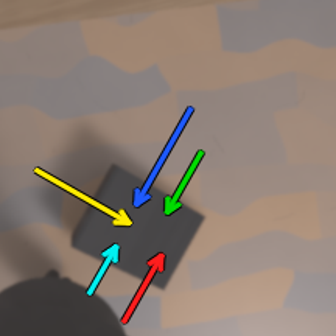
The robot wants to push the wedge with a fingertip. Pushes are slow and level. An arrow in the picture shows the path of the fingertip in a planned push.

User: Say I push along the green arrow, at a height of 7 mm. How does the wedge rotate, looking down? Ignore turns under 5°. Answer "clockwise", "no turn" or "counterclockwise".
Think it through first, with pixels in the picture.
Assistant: The push goes from (201, 152) to (167, 212).
In the picture, it goes mostly down.
The center of mass is at (126, 221).
The push's line passes right of the center of mass.
Pushing down, right of the center of mass, turns it clockwise.
Answer: clockwise
